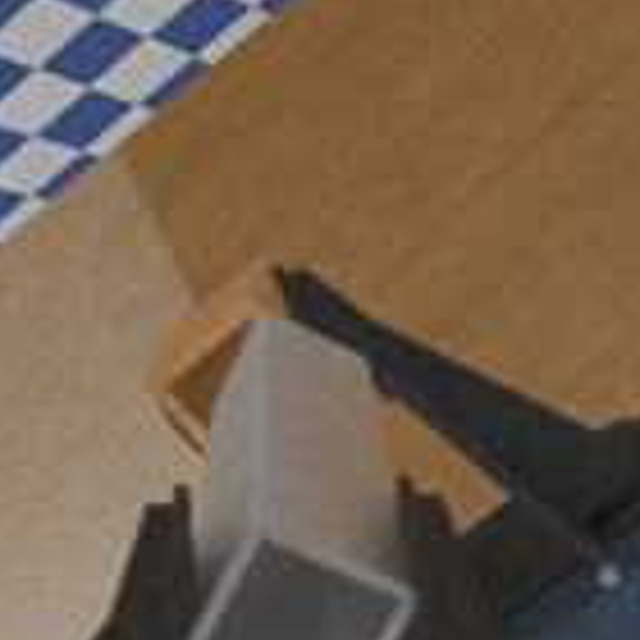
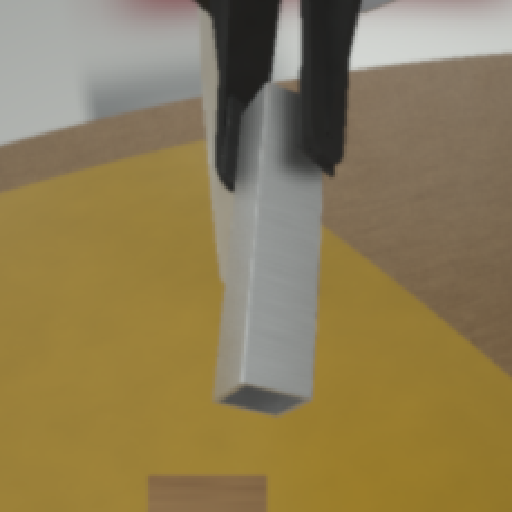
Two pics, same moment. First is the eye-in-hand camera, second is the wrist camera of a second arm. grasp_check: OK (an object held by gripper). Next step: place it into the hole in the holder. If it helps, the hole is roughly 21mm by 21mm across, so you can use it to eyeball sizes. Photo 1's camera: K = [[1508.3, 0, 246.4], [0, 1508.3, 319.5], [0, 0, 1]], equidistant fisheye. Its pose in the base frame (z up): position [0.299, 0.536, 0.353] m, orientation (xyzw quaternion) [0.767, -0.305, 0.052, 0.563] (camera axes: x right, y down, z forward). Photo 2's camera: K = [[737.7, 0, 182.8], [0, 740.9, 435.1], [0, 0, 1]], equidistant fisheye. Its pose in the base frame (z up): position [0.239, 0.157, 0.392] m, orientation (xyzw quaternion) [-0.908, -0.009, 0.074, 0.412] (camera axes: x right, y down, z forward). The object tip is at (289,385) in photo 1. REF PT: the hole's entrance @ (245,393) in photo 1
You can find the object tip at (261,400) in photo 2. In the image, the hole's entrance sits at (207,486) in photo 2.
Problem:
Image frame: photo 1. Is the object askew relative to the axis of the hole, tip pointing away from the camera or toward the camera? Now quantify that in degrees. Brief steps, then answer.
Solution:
If it were straight, the object would be seen about 21° from end-on
It's seen about 16° from end-on
Its rear end leans 21 - 16 = 5° toward the camera, so its tip points away from the camera
=> 5 deg away
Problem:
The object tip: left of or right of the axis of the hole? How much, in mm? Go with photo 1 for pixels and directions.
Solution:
7.3 mm right
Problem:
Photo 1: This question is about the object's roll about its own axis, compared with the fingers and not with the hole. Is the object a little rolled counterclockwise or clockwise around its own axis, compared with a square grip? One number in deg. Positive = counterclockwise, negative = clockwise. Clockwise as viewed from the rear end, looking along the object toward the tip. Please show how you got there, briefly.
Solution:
Across its tip, its midline runs from (236,360) to (342,410)
Square in the fingers, that would run from (230,387) to (349,383)
So it's rolled about 28° clockwise
=> -28
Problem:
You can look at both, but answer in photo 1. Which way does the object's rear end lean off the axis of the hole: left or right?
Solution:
Right
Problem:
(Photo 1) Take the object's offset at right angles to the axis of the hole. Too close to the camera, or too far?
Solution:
Too close.
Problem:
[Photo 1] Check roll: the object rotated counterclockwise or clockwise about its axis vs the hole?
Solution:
Counterclockwise
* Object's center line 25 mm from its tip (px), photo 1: (291,431)
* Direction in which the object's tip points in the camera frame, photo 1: [0.02, -0.24, 0.97]
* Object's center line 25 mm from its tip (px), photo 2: (268,312)
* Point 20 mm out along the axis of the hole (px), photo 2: (206,408)
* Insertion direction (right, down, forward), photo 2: [0.00, 0.97, -0.26]
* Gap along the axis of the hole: 22.2 mm
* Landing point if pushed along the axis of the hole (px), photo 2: (263,486)
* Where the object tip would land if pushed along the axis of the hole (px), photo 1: (298,342)
